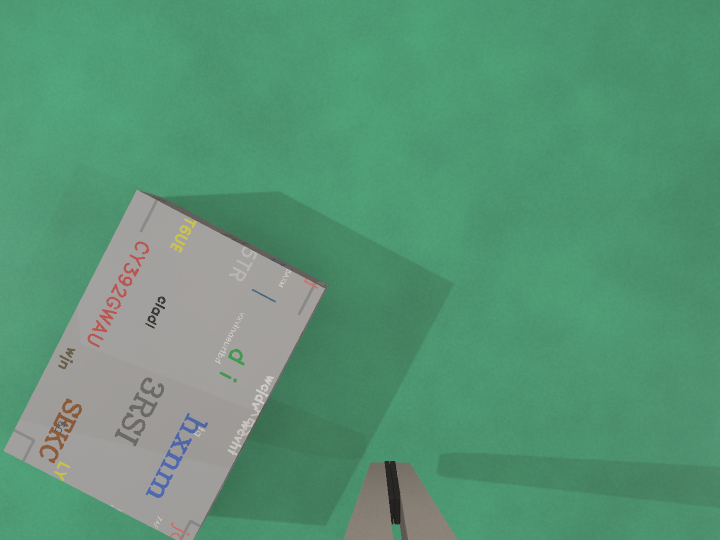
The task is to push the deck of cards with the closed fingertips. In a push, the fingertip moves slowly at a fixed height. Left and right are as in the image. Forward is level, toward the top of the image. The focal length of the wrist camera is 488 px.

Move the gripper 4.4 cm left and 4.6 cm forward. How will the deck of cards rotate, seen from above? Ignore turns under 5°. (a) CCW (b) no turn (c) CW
a

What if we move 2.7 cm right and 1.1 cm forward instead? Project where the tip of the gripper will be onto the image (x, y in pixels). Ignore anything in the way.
[473, 436]
